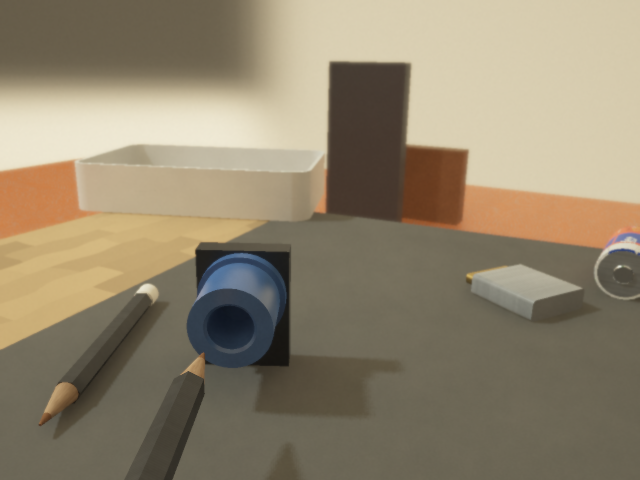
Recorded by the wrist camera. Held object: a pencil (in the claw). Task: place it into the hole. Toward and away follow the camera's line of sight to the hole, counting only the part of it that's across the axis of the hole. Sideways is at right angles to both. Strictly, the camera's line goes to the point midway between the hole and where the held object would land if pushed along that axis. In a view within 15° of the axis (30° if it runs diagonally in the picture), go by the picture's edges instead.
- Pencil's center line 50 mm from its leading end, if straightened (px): x=153, y=470
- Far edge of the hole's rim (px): x=221, y=349
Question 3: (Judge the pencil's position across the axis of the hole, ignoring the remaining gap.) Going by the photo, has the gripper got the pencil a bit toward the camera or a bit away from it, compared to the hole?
A bit away from the camera, 3.0 mm.
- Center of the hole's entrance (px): x=230, y=329
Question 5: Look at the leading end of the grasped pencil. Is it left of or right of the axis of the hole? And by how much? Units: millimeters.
Left, 4.6 mm
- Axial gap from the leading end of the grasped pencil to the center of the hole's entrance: 14.5 mm
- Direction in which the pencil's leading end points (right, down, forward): [0.02, -0.29, 0.96]
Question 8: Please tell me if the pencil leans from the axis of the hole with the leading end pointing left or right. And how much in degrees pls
0 degrees
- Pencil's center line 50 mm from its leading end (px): x=153, y=470
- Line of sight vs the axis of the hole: 27 degrees
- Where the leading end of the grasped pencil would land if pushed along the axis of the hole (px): x=213, y=331
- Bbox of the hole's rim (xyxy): [206, 307, 253, 350]
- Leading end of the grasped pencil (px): x=203, y=354
